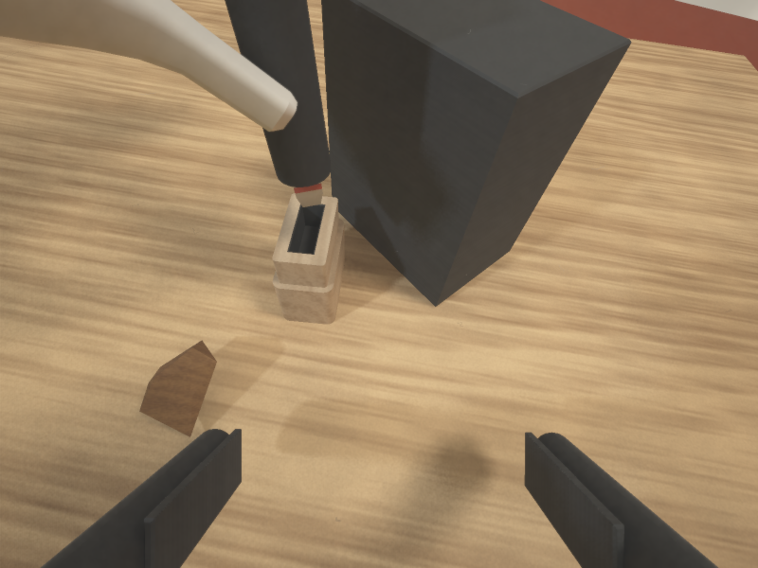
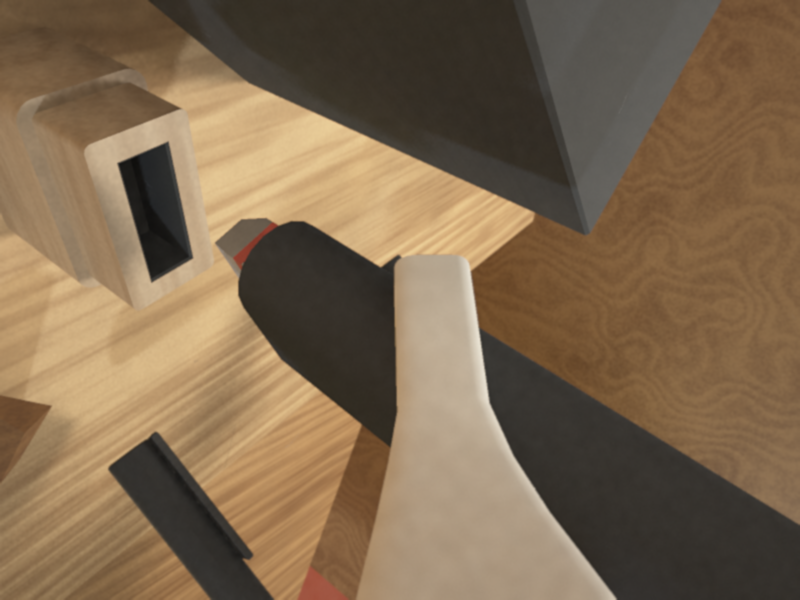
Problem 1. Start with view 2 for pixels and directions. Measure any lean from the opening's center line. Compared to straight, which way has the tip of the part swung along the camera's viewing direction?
Away from the camera

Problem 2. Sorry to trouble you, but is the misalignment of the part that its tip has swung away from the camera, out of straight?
Yes

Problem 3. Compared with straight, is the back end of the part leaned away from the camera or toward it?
Toward the camera

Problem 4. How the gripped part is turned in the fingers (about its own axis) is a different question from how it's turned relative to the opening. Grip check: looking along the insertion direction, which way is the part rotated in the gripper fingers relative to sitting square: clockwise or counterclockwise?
Counterclockwise

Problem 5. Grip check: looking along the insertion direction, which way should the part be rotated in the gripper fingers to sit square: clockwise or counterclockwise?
Clockwise

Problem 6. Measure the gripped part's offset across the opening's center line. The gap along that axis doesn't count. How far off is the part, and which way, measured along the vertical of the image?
1.1 mm toward the top

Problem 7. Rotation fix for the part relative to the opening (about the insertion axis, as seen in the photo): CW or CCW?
CW

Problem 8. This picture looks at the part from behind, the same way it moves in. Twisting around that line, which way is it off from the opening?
Counterclockwise.

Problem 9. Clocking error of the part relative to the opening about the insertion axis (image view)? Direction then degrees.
CCW 19 deg

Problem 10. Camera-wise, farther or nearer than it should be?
Farther

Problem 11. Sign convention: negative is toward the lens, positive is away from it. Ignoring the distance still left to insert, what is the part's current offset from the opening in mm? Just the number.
2.1

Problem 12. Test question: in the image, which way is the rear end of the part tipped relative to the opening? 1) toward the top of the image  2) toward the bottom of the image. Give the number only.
2

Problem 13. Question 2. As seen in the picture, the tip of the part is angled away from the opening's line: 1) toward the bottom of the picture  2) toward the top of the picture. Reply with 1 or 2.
2
